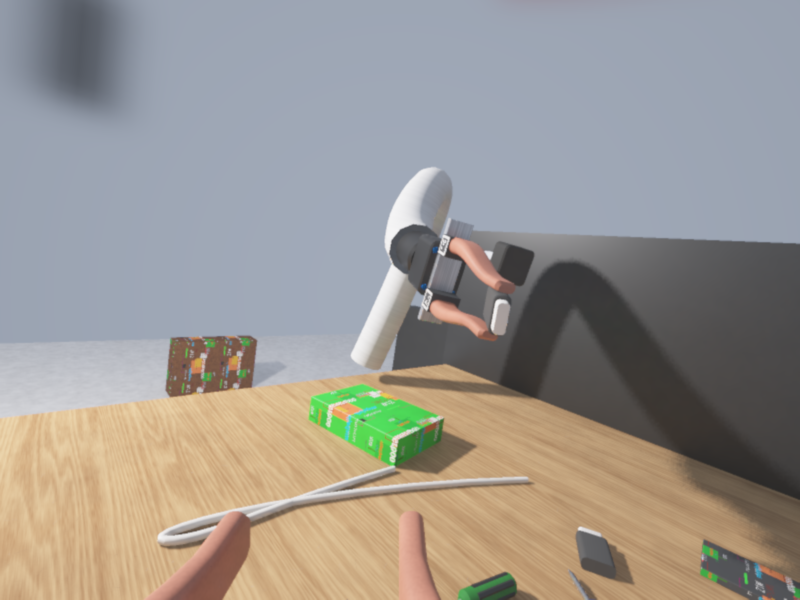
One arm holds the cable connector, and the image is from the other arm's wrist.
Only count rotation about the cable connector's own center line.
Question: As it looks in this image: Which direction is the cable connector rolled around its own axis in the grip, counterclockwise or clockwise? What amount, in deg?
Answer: 9° counterclockwise
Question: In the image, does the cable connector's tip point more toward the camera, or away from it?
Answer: toward
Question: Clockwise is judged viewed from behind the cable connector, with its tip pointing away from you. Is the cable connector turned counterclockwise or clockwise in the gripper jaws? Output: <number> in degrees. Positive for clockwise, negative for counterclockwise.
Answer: 9
